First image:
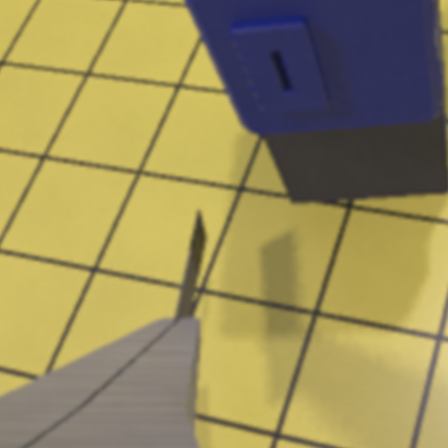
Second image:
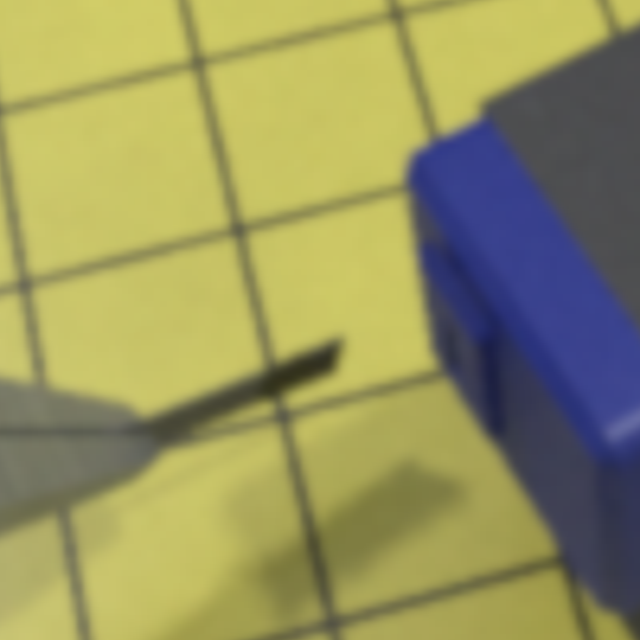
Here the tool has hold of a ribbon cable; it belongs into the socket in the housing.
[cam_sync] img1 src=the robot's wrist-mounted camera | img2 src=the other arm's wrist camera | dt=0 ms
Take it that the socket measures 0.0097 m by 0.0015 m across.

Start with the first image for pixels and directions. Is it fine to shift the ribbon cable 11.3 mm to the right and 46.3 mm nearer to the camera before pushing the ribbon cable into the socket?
No. Tilt the ribbon cable's tail end 4° to the right and 9° further from the camera, pivoting on its tip. Roll it 8° anticlockwise, as seen from its tail end. Then make that move, and push it straight in.
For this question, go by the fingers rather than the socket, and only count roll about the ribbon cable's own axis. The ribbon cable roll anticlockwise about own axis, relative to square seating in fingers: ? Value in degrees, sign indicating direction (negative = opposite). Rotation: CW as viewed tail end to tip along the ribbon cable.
0
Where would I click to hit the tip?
(202, 224)
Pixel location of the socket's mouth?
(282, 73)
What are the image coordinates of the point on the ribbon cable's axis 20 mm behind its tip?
(185, 304)
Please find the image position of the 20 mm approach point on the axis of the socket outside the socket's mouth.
(274, 178)
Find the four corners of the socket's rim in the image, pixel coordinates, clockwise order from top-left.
(270, 52), (279, 51), (293, 92), (284, 93)
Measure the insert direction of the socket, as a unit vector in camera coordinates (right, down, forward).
[0.01, -0.89, 0.46]
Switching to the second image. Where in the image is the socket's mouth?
(450, 348)
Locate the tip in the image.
(340, 354)
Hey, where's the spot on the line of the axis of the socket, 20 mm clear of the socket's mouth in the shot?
(256, 451)
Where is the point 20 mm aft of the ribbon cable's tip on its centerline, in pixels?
(175, 422)
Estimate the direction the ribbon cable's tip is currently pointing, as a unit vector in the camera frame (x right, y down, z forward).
[0.86, -0.33, 0.40]
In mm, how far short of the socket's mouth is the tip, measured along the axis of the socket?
2.9 mm
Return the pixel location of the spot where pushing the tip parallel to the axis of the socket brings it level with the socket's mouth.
(362, 342)
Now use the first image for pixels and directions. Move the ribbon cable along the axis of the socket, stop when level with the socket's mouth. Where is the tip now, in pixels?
(203, 212)
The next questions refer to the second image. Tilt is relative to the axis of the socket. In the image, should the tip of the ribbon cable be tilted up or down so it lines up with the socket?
up
